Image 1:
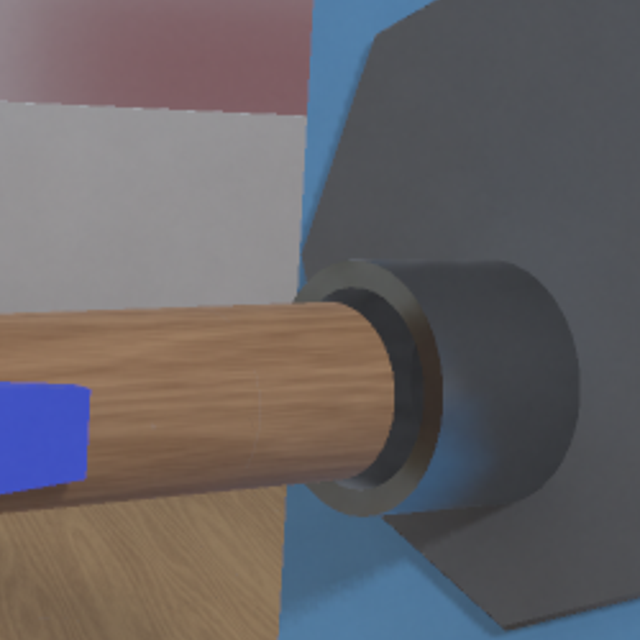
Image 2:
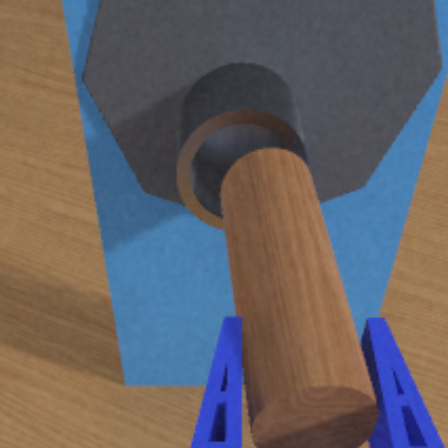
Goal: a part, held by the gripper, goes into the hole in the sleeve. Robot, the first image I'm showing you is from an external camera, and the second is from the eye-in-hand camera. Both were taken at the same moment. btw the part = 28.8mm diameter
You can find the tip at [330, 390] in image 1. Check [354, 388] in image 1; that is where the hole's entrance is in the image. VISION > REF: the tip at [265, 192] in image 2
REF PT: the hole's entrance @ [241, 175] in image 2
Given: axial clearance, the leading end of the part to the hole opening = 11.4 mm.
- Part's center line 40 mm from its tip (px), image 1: [139, 403]
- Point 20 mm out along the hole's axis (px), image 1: [261, 392]
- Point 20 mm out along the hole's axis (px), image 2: [244, 211]
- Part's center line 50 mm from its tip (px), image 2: [288, 298]
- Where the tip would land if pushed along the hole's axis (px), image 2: [263, 172]
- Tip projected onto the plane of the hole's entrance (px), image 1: [383, 388]
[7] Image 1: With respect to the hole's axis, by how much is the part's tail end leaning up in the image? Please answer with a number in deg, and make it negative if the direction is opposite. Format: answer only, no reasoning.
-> -1
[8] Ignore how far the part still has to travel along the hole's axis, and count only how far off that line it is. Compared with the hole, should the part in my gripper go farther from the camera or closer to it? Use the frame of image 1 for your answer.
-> It should go farther from the camera.
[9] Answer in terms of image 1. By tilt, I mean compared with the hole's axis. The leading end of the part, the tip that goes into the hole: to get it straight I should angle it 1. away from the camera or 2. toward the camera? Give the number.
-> 2
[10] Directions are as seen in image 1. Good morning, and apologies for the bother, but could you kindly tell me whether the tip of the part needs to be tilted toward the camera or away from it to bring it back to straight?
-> Toward
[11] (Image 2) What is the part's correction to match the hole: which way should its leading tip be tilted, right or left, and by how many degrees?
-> Right, 3 degrees
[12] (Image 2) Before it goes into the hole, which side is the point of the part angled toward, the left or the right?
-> It's angled toward the left.
